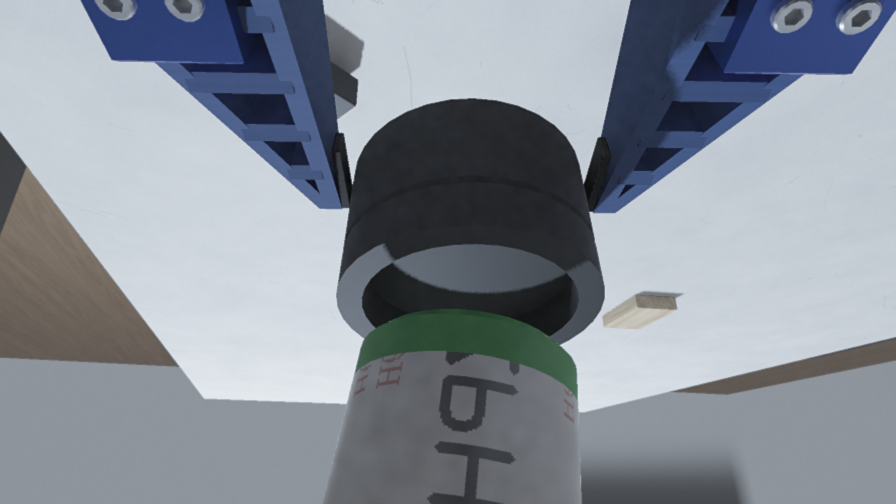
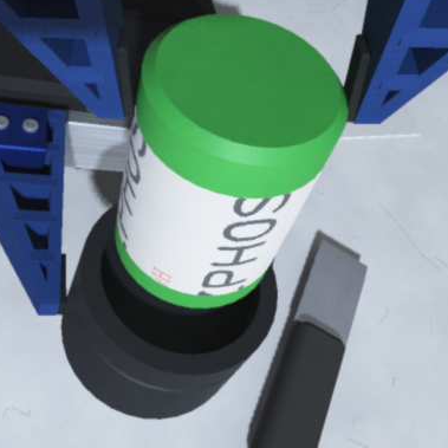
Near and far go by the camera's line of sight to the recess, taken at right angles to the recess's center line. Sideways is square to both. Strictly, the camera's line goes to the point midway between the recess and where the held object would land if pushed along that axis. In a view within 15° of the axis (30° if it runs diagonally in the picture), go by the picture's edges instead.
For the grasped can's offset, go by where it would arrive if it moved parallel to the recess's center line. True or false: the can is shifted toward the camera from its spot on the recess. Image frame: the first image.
True
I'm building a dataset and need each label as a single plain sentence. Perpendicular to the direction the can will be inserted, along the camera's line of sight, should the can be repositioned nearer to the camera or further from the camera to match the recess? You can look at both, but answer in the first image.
It should be repositioned further from the camera.
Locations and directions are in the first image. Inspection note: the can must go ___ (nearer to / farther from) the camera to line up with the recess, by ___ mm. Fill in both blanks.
Farther from, 3 mm
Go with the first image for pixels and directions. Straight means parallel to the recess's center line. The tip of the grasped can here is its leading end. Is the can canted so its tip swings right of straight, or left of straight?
Right
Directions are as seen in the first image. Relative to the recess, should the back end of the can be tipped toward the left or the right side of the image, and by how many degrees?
Toward the right side, 6.7 degrees
